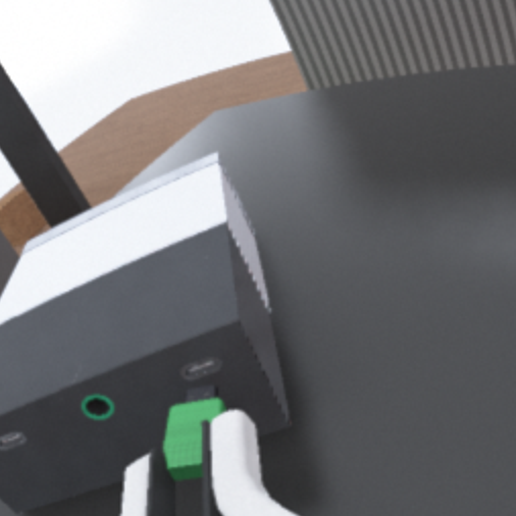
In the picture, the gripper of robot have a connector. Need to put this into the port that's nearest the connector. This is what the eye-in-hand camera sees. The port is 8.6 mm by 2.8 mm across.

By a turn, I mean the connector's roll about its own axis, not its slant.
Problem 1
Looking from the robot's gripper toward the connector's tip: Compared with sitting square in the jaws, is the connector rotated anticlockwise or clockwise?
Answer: clockwise
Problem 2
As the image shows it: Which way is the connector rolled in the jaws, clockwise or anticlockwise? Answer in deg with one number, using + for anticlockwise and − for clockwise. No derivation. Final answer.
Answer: -19
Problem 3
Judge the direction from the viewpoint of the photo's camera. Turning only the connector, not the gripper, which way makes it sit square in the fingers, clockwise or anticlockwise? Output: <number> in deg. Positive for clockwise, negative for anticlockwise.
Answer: -19
